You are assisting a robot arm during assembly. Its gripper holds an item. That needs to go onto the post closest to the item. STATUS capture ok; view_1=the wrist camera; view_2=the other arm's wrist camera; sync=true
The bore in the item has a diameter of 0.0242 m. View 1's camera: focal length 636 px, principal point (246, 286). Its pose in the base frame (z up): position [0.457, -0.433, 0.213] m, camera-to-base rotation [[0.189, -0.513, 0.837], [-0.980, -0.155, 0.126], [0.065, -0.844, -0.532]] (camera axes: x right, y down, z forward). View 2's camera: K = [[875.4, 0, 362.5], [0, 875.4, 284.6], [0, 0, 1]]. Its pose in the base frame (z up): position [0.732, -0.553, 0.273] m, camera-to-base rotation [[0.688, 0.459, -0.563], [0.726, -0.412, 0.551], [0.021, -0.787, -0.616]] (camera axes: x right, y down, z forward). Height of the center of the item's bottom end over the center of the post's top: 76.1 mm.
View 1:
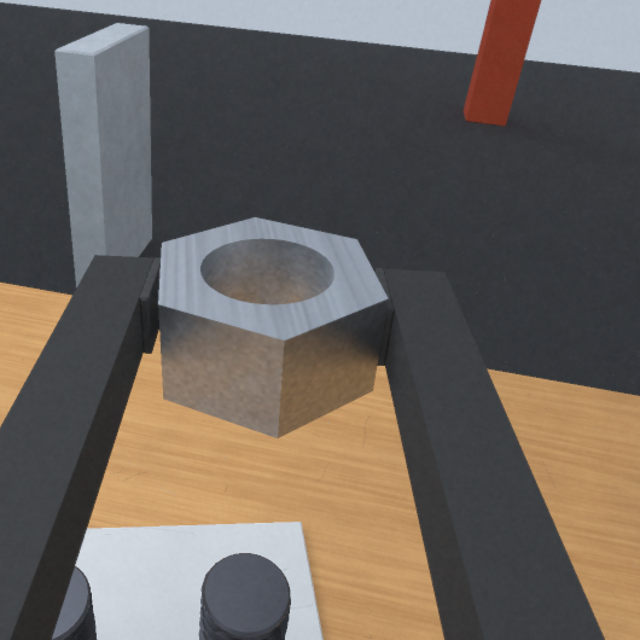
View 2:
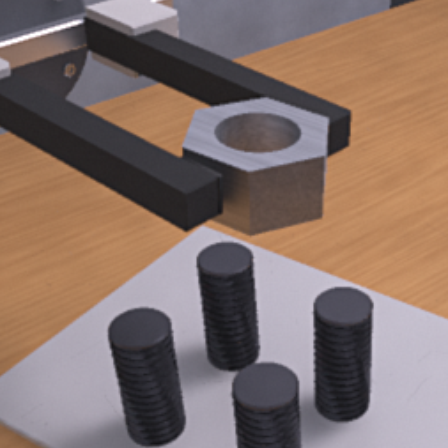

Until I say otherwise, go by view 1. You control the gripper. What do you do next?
Swing the item's upper end 2° to the right, pivoting on its leading end. Shift the item 2 mm to the right and 1 mm nearer to the camera. Then push it straight on.
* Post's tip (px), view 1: (246, 590)
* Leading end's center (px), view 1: (262, 359)
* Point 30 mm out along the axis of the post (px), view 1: (255, 515)
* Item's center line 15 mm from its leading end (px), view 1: (266, 294)
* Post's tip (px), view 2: (265, 383)
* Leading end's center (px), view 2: (258, 194)
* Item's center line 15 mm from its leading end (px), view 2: (258, 149)
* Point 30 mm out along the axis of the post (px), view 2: (260, 317)
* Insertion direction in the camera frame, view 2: [-0.02, 0.79, 0.62]
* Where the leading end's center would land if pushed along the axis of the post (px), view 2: (270, 381)
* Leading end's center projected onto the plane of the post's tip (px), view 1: (239, 587)
